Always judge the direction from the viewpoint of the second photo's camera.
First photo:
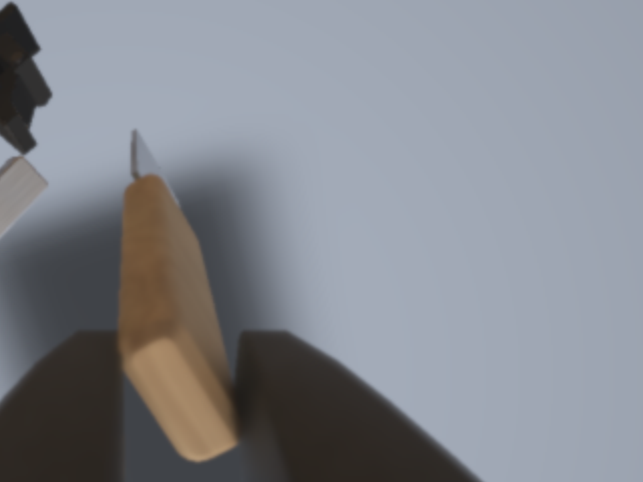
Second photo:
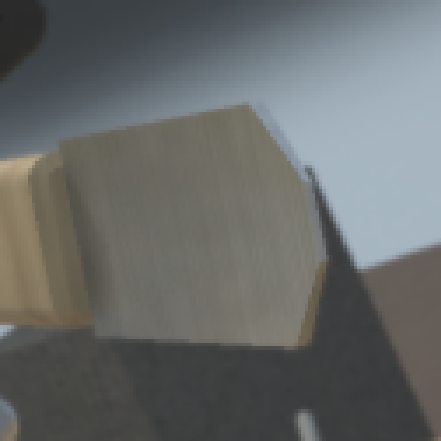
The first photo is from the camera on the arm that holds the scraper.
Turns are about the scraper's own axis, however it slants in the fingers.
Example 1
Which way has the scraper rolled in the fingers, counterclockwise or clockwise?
clockwise

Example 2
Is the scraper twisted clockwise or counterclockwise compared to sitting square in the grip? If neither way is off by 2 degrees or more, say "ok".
clockwise
